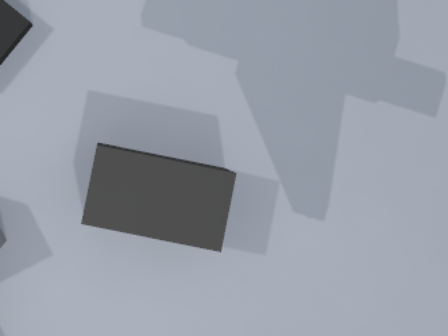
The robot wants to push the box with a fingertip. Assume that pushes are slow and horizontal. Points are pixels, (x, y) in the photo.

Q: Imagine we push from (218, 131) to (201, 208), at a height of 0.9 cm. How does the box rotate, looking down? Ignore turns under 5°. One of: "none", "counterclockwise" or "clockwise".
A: clockwise
